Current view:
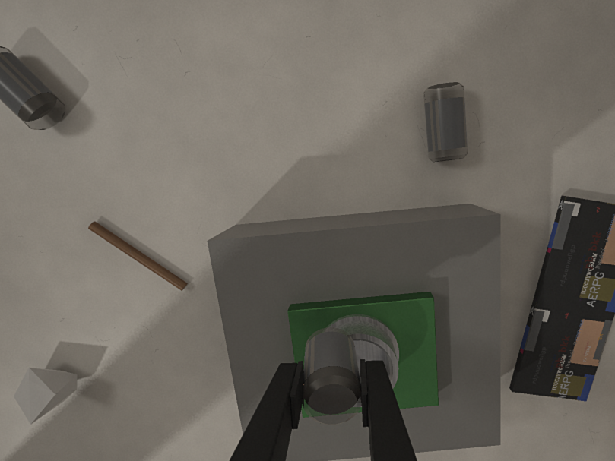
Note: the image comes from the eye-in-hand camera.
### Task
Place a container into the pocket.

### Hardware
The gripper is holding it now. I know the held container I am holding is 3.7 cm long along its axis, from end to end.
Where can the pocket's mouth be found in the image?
[358, 371]
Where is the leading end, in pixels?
[330, 346]
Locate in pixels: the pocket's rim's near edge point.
[359, 341]
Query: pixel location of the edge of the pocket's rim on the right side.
[390, 372]
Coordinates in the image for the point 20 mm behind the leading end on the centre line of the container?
[331, 374]
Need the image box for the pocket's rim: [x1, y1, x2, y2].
[325, 341, 390, 400]
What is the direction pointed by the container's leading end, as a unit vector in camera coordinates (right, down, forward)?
[-0.09, -0.36, 0.93]
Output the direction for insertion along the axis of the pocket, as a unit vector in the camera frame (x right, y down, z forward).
[-0.02, -0.26, 0.97]
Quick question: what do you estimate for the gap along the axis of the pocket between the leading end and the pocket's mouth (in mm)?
2
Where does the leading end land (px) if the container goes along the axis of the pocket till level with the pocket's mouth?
[330, 344]
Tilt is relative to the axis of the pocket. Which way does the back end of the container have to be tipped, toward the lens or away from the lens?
Toward the lens
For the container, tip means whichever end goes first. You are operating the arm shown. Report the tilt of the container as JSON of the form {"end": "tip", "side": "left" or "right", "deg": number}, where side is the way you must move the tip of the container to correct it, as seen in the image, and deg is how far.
{"end": "tip", "side": "right", "deg": 4}
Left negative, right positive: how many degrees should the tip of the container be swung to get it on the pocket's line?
4°
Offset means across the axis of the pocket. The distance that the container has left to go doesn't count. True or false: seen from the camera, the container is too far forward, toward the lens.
True
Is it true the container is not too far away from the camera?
Yes
